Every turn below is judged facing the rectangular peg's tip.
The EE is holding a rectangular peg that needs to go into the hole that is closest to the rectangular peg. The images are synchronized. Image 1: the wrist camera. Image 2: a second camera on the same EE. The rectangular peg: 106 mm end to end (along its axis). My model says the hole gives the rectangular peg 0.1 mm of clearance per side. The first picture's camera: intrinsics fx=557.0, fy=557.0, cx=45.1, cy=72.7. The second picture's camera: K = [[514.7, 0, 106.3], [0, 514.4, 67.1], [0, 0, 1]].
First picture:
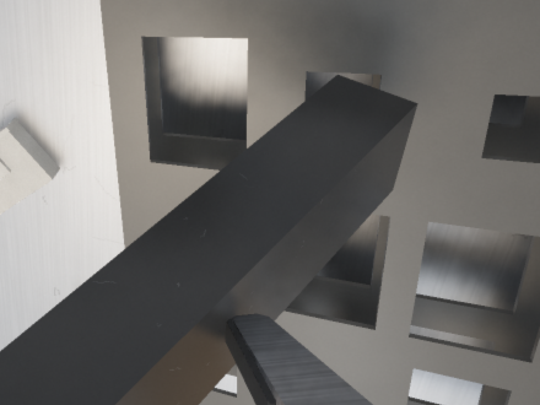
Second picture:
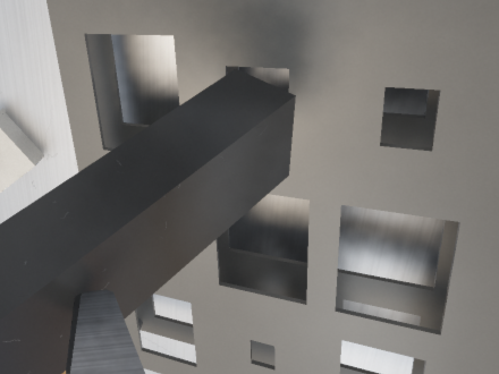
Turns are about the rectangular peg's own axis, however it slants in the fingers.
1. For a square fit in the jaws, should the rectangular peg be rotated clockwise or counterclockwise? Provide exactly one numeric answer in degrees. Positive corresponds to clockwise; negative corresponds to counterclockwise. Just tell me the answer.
-2
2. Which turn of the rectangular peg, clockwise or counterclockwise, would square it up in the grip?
Counterclockwise
